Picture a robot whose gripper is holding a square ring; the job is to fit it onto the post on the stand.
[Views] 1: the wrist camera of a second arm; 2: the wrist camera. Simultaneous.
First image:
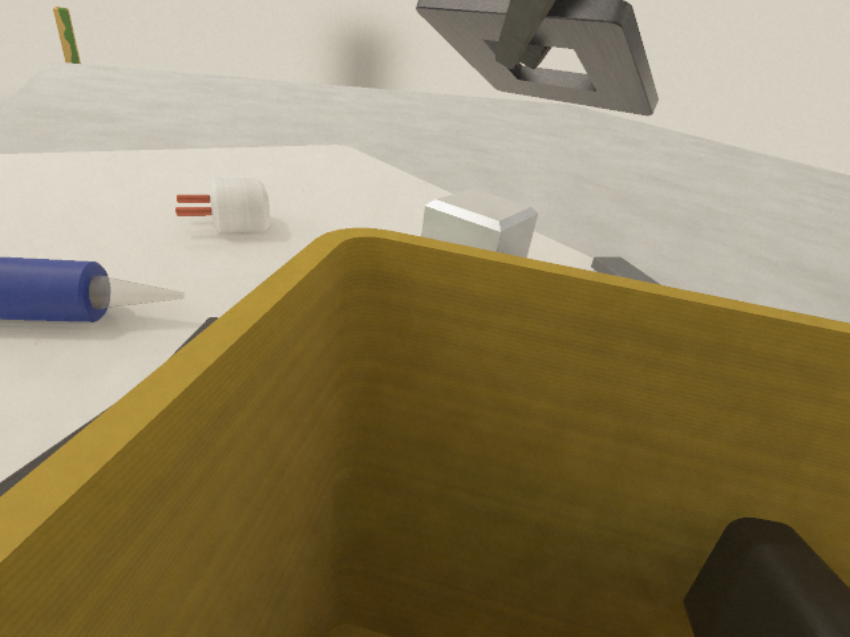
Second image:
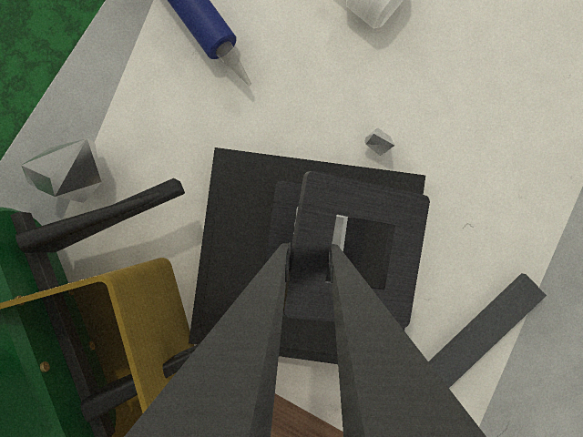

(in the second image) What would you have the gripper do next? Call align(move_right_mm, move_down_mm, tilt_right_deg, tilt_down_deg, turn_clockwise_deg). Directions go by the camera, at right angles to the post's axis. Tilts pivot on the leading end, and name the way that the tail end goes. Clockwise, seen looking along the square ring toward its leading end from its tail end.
align(-13.4, -4.3, -21, -2, -2)
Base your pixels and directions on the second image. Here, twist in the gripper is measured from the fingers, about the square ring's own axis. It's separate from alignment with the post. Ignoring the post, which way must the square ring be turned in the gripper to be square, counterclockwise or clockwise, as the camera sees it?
It must be turned counterclockwise in the gripper.
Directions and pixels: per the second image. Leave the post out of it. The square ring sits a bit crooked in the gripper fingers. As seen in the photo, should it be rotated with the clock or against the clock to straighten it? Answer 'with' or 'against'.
against
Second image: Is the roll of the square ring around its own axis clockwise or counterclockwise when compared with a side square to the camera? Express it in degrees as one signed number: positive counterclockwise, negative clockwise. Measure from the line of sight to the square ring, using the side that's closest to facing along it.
5
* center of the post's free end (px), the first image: [484, 203]
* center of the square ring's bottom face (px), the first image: [541, 66]
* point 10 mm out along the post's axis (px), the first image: [490, 169]
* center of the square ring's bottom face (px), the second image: [356, 251]
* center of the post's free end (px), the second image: [319, 236]
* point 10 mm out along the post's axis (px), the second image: [320, 237]
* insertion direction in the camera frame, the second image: [0.02, -0.01, 1.00]
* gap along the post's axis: 37.2 mm
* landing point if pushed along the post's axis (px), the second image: [346, 245]
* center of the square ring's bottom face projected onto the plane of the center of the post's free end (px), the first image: [512, 197]
